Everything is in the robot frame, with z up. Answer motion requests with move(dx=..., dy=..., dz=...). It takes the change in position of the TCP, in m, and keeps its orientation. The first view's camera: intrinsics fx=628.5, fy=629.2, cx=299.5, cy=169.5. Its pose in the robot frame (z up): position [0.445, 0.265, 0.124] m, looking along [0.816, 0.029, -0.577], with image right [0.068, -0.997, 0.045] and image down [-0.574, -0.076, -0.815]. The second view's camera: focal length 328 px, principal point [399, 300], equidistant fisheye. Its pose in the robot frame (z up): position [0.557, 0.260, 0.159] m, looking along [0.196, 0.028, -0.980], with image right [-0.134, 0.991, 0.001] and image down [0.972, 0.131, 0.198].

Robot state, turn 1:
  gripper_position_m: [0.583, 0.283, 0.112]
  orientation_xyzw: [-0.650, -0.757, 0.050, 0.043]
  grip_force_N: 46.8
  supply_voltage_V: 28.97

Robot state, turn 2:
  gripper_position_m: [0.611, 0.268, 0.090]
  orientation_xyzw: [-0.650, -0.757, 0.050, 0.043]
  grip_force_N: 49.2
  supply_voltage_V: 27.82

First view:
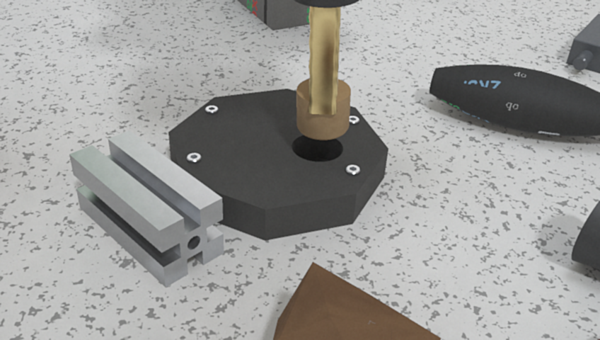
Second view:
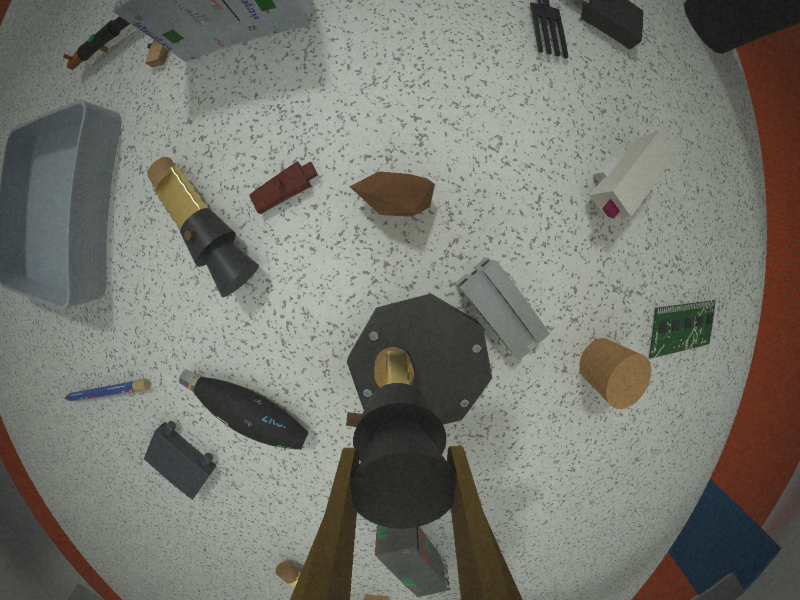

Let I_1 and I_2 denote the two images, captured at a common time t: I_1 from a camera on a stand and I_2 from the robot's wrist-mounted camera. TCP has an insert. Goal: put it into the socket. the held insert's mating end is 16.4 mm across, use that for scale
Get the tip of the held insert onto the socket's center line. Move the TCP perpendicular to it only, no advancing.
move(dx=0.004, dy=0.001, dz=0.000)
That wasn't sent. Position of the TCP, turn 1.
[0.583, 0.283, 0.112]
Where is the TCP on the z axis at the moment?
0.090
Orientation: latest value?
[-0.650, -0.757, 0.050, 0.043]
